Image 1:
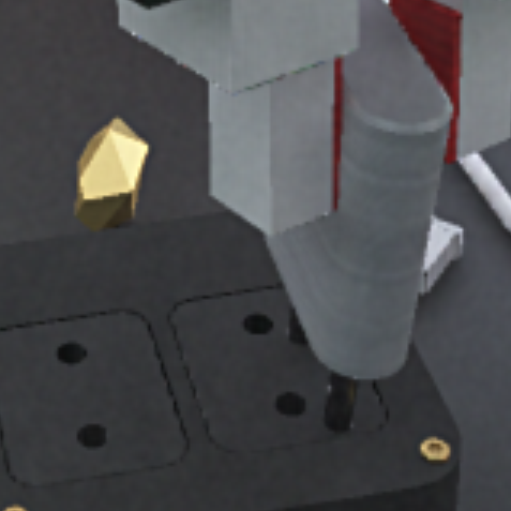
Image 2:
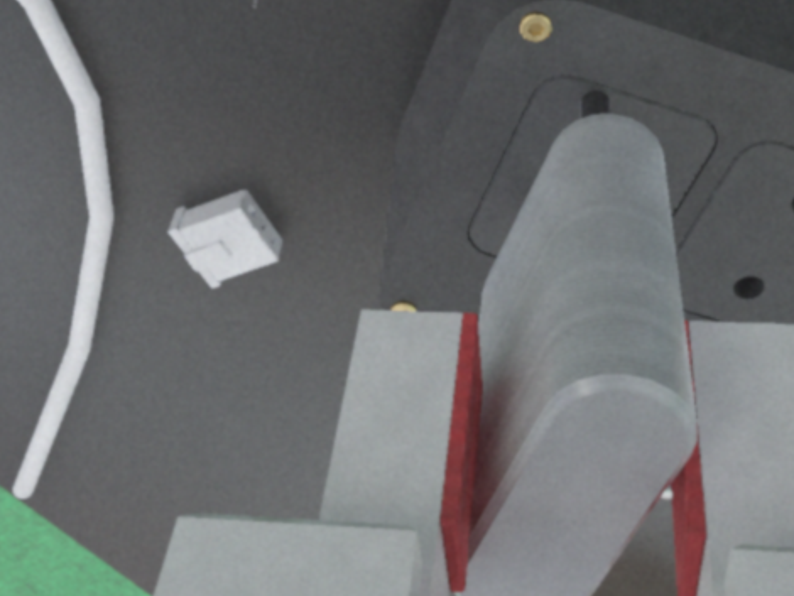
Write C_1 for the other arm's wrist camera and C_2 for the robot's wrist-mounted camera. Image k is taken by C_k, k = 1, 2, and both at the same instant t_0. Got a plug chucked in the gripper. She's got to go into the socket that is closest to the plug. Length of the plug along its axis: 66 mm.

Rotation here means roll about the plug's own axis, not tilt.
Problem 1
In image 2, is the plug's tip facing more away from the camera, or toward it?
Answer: away

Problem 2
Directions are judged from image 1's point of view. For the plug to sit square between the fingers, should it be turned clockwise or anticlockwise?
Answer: anticlockwise

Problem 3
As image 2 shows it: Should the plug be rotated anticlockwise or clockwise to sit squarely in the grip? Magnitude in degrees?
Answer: 22° anticlockwise

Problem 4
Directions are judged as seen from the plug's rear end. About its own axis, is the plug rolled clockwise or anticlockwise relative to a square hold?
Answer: clockwise

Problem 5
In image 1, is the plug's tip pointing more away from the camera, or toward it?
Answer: away

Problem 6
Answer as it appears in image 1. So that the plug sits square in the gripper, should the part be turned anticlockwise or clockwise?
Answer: anticlockwise
